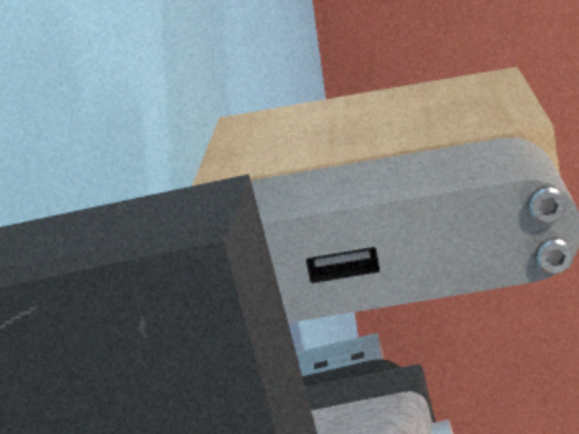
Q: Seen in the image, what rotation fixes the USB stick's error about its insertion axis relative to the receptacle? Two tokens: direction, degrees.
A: clockwise 3
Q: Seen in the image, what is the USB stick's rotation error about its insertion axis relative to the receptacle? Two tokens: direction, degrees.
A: anticlockwise 3
